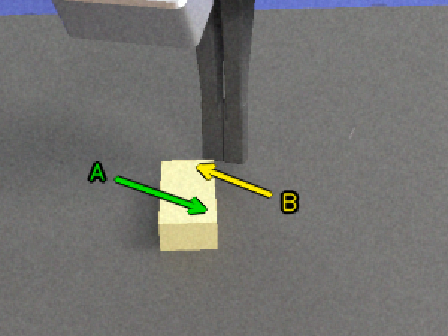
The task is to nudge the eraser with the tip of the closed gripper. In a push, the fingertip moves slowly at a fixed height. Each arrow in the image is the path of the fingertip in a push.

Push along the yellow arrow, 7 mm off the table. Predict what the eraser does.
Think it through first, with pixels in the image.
The push goes from (269, 194) to (199, 167).
In the image, it goes mostly left.
The center of mass is at (188, 202).
The push's line passes above the center of mass.
Pushing left, above the center of mass, turns it counterclockwise.
Answer: It slides, and turns counterclockwise by about 20° (seen from above).
